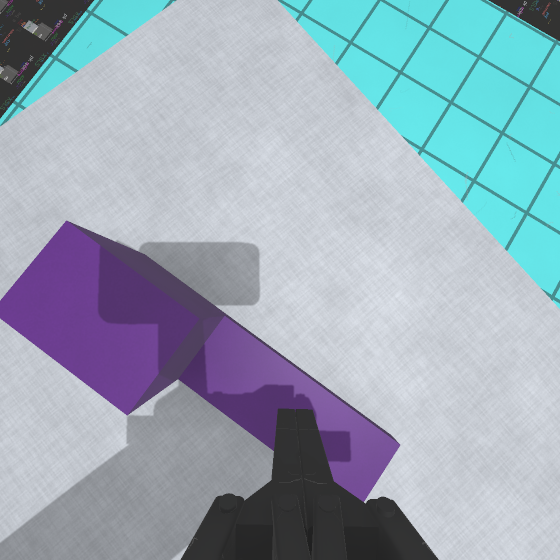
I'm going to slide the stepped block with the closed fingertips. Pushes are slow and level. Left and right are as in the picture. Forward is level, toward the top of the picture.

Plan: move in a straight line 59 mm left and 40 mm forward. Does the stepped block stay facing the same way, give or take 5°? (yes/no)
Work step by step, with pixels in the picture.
The push goes from (294, 434) to (155, 336).
In the picture, it goes mostly left.
The center of mass is at (181, 341). Projected to the push's height, it's at (172, 344).
The push's line passes through the center of mass.
Pushing left, through the center of mass, slides it with almost no turn.
Answer: yes

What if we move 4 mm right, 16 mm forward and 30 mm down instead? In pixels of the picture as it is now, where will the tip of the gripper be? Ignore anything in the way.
(298, 377)

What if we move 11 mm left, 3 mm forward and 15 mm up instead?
(265, 442)

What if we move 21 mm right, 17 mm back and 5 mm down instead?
(341, 469)

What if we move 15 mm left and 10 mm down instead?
(259, 425)

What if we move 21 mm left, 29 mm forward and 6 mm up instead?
(242, 366)

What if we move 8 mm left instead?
(275, 434)

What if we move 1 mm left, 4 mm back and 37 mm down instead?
(288, 412)
